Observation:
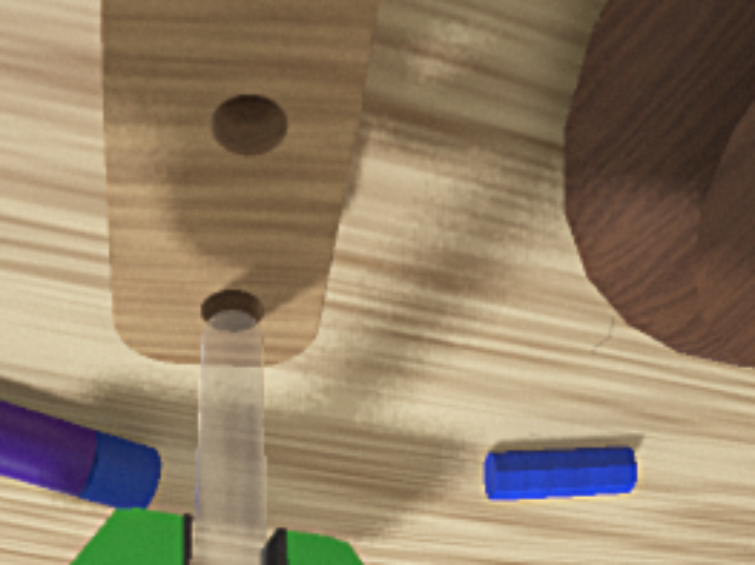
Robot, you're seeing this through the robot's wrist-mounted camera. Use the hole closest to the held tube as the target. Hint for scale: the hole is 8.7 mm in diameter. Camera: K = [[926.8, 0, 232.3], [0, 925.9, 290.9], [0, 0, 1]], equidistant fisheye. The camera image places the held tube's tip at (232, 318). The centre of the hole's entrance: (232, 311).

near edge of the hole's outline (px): (232, 289)
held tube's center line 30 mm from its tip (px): (230, 515)
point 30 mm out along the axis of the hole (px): (230, 505)
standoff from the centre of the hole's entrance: 1.5 mm
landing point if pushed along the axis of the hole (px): (232, 310)
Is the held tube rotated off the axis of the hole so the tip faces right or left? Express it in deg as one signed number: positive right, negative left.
0
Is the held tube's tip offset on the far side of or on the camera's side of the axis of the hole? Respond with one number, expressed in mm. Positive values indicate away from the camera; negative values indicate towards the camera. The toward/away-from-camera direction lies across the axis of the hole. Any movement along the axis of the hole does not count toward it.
-0.3
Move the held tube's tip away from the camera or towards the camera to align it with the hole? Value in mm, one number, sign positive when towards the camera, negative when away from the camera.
-0.3
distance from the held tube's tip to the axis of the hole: 0.3 mm
